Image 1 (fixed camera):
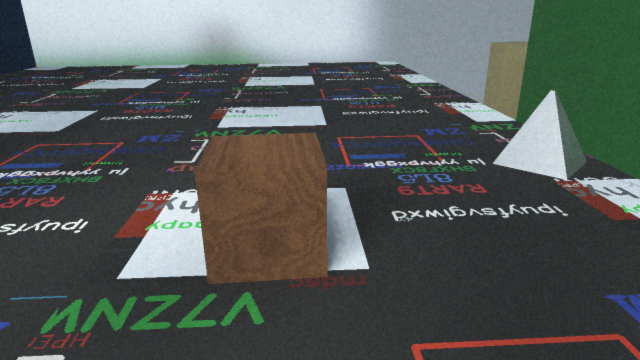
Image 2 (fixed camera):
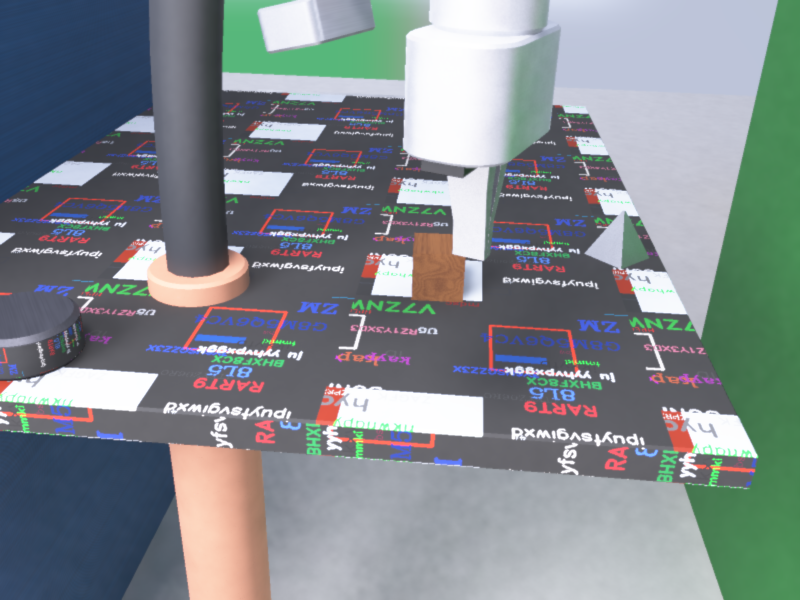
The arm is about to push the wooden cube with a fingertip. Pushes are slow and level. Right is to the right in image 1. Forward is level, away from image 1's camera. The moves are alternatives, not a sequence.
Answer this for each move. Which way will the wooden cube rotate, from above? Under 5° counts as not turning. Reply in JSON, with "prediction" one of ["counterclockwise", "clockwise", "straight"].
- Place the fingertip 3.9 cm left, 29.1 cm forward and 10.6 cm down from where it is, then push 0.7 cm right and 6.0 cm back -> {"prediction": "clockwise"}
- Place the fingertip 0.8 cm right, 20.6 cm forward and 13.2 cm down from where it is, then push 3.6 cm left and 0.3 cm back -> {"prediction": "clockwise"}
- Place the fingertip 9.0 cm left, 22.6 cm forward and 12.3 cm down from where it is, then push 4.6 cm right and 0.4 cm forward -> {"prediction": "clockwise"}
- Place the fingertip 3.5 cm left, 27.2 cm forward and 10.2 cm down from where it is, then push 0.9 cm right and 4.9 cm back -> {"prediction": "clockwise"}
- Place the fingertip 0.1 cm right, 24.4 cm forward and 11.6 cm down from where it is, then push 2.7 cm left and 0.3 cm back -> {"prediction": "counterclockwise"}
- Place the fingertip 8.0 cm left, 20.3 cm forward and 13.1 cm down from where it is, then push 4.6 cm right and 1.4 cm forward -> {"prediction": "counterclockwise"}
